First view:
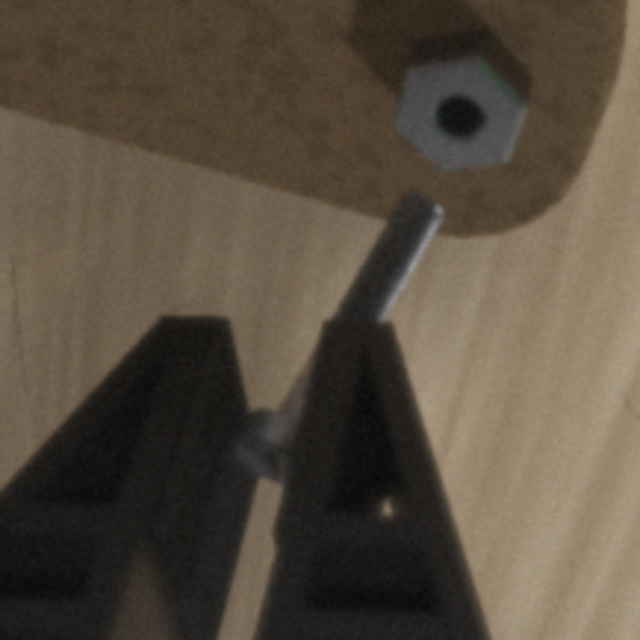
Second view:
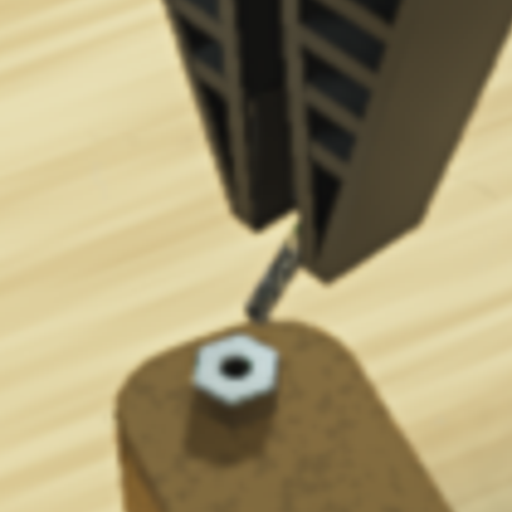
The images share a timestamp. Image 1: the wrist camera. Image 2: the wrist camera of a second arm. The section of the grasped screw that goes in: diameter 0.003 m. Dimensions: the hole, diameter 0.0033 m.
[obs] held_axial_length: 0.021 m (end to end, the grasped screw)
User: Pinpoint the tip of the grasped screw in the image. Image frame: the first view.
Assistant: (422, 205)

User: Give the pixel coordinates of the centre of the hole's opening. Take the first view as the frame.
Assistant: (458, 119)

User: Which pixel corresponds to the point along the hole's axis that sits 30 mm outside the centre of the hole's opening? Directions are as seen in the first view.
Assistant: (401, 418)

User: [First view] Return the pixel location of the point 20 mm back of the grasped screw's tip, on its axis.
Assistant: (281, 451)

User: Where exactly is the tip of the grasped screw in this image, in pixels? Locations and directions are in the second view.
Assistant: (255, 313)

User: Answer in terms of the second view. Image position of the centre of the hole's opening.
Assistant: (235, 366)

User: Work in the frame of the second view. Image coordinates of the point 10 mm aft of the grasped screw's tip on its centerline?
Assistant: (293, 251)

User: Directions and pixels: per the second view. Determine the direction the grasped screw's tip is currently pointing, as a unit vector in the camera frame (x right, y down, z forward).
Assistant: [-0.36, 0.76, 0.54]

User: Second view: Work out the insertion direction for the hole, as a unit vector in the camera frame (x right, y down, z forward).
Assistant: [0.08, 0.86, 0.50]

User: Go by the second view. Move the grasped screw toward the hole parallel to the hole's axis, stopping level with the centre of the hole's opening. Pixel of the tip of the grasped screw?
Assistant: (258, 367)

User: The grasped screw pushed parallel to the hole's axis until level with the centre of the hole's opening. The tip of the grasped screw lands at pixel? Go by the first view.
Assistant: (435, 140)

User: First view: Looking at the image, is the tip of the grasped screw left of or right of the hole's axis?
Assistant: Left

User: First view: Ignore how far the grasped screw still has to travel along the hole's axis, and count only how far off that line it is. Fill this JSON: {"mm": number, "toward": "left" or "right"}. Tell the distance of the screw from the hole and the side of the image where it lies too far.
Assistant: {"mm": 1, "toward": "left"}

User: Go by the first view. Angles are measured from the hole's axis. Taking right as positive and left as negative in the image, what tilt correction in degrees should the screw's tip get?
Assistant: -16°

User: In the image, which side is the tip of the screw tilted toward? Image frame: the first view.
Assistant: Right

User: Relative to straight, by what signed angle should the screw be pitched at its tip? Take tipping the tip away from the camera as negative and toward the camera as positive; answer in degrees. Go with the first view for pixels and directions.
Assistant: -21°

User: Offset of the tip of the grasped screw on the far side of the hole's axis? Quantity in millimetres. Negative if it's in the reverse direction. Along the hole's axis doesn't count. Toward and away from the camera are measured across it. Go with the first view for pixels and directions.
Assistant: 2

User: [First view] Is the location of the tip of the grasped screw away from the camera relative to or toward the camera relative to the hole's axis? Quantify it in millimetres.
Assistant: Away, 2 mm

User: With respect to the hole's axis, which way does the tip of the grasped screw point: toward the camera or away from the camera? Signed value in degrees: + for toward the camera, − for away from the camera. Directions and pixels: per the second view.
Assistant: -6

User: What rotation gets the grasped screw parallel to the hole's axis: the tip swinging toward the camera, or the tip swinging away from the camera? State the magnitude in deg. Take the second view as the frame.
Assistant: Toward, 6°
